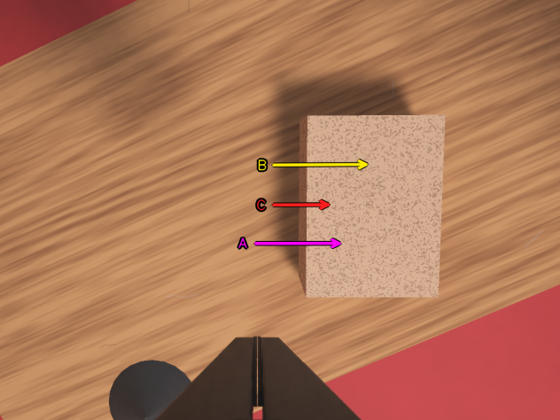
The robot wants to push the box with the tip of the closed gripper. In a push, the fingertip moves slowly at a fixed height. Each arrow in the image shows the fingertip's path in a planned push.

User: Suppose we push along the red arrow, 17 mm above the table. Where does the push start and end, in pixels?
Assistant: From (273, 204) to (328, 204)

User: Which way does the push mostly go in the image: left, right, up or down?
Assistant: right

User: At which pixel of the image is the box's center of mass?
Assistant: (364, 203)

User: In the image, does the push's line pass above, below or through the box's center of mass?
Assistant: Through it

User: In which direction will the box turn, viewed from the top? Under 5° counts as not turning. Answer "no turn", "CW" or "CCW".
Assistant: no turn
